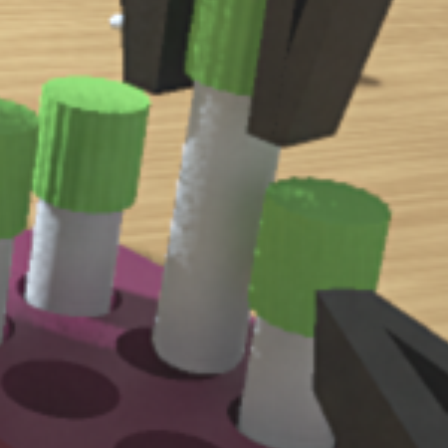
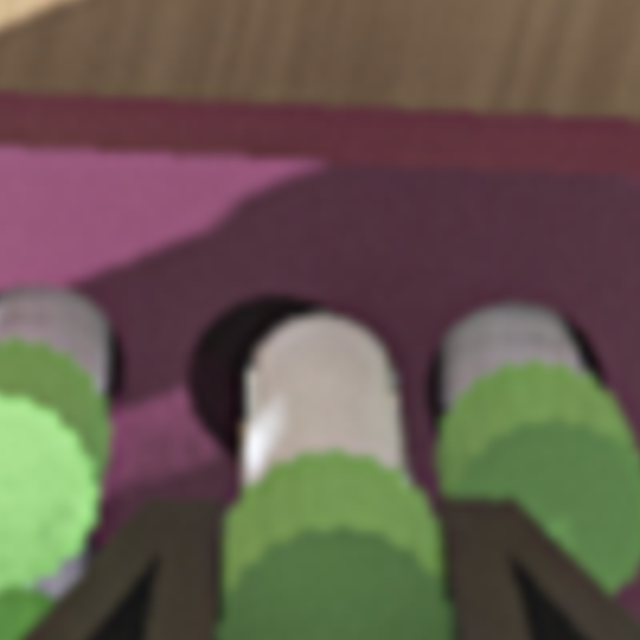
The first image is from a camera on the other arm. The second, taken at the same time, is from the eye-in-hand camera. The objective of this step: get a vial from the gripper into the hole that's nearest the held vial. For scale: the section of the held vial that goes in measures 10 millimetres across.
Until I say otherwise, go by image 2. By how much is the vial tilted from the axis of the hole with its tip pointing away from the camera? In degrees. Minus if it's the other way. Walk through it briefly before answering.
If it were straight, the vial would be seen about 17° from end-on
It's seen about 17° from end-on
Its back end leans 17 - 17 = 0°
Final answer: 0
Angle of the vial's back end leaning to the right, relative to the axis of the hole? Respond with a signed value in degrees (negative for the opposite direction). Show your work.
Tip at (320, 382)
30 mm back along its center line: (330, 537)
If it were straight, that would be at (325, 537)
The difference has a component of 4.5 px to the right
At about 17.22 px/mm, that's 4.5 / 17.22 = 0.3 mm
Its back end leans asin(0.3 / 30) = 1° that way, so its tip points to the left
Final answer: 1
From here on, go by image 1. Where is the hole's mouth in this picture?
(171, 352)
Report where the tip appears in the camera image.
(196, 353)
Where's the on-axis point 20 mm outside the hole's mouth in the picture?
(197, 187)
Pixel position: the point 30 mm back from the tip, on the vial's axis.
(240, 99)
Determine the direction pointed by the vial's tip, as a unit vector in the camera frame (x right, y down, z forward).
[-0.11, 0.95, 0.29]
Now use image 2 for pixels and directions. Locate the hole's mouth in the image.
(275, 381)
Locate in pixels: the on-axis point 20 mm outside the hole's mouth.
(272, 477)
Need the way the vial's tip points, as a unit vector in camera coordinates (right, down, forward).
[0.01, -0.20, 0.98]
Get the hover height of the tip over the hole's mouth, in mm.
1.3 mm
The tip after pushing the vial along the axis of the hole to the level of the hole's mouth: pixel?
(320, 377)
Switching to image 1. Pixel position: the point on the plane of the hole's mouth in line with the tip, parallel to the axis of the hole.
(195, 364)
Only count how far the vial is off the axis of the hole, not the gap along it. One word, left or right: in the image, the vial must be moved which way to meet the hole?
left
